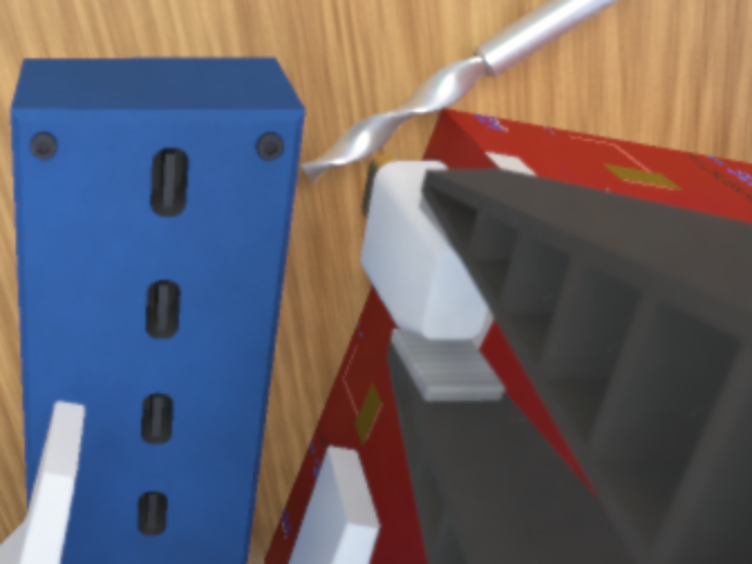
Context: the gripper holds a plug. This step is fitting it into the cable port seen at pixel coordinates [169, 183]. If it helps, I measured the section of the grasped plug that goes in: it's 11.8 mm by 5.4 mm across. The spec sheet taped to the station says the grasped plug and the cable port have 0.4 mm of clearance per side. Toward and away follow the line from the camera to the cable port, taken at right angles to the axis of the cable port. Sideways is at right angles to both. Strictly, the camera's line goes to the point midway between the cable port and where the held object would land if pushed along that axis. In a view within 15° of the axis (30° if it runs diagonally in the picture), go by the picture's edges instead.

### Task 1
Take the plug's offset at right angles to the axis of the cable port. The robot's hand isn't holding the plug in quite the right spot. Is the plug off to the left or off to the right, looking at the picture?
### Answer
It's off to the right.

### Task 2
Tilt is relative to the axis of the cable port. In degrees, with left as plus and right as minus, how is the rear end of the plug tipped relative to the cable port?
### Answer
-2°

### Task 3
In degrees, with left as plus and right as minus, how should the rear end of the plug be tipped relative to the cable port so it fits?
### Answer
+2°

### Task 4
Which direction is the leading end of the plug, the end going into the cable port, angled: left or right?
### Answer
left
